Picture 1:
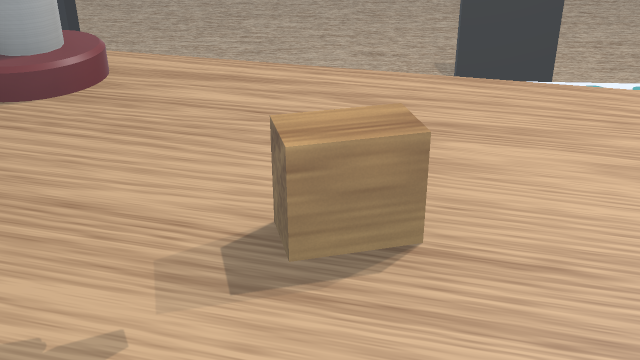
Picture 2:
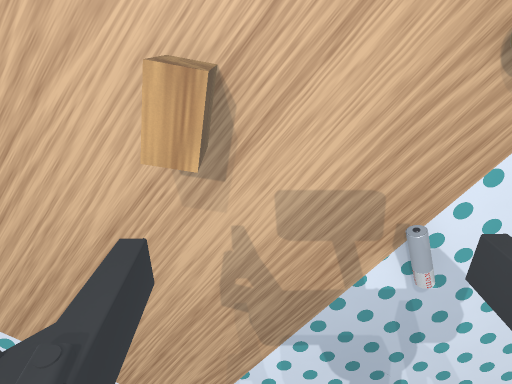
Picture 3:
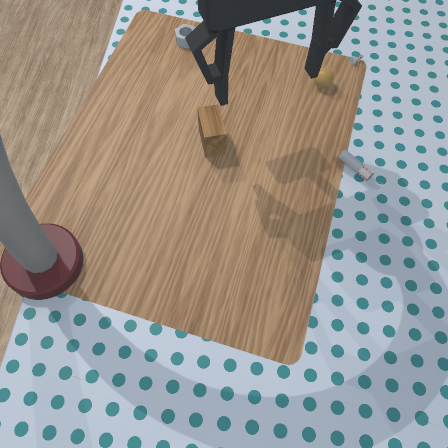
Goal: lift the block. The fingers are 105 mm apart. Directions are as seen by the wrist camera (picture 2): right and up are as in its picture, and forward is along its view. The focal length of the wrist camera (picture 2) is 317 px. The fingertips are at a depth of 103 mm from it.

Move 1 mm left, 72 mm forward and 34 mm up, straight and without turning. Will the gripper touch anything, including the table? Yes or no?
Yes
